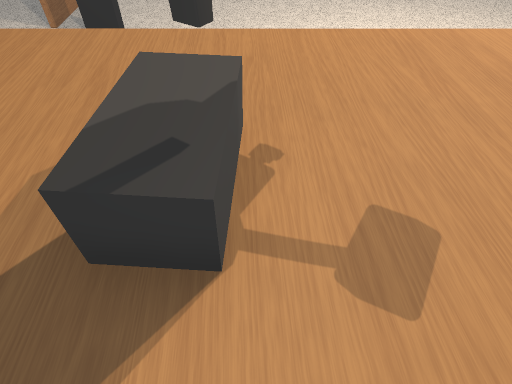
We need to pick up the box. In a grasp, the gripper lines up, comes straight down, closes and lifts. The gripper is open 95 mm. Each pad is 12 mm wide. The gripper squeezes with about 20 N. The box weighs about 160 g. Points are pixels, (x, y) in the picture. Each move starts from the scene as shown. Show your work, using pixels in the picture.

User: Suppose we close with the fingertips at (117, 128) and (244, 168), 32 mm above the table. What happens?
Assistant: Way in: clear.
The fingers overlap it by 29 mm from their tips.
Width at the pads: 84 mm
Once gripped, the pads press on it about 20° from head-on.
Weight: about 160 g
Center of mass: (175, 146), 2 mm horizontally from the middle of where it's gripped
The pads can hold that.
Answer: It's held firmly, and lifts cleanly.

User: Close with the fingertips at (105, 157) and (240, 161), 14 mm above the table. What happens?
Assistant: Way in: clear.
The fingers overlap it by 47 mm from their tips.
Width at the pads: 75 mm
Once gripped, the pads press on it head-on.
Weight: about 160 g
Center of mass: (175, 146), 7 mm horizontally from the middle of where it's gripped
The pads can hold that.
Answer: It's held firmly, and lifts cleanly.

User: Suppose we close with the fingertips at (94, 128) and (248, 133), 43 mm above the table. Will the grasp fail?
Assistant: Way in: clear.
The fingers overlap it by 17 mm from their tips.
Width at the pads: 75 mm
Once gripped, the pads press on it head-on.
Weight: about 160 g
Center of mass: (175, 146), 1 mm horizontally from the middle of where it's gripped
The pads can hold that.
Answer: No.

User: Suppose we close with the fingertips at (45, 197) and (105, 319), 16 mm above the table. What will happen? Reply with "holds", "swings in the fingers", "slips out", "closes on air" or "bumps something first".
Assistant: Way in: clear.
The fingers overlap it by 45 mm from their tips.
They meet a corner or a slope.
That's too steep for friction to hold.
Answer: slips out

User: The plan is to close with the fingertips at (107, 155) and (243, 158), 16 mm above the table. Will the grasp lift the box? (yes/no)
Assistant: Way in: clear.
The fingers overlap it by 45 mm from their tips.
Width at the pads: 75 mm
Once gripped, the pads press on it head-on.
Weight: about 160 g
Center of mass: (175, 146), 7 mm horizontally from the middle of where it's gripped
The pads can hold that.
Answer: yes

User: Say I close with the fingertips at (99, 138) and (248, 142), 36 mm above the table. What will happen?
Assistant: Way in: clear.
The fingers overlap it by 25 mm from their tips.
Width at the pads: 75 mm
Once gripped, the pads press on it head-on.
Weight: about 160 g
Center of mass: (175, 146), 1 mm horizontally from the middle of where it's gripped
The pads can hold that.
Answer: It's held firmly, and lifts cleanly.

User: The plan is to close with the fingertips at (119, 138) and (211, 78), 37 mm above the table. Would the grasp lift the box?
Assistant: Way in: a finger hits the box at (102, 116).
Answer: No.

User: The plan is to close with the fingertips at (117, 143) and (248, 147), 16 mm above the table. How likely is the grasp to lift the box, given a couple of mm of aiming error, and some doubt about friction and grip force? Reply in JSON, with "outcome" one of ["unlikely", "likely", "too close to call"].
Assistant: Way in: clear.
The fingers overlap it by 44 mm from their tips.
Width at the pads: 75 mm
Once gripped, the pads press on it head-on.
Weight: about 160 g
Center of mass: (175, 146), 19 mm horizontally from the middle of where it's gripped
The pads can hold that.
Answer: {"outcome": "likely"}
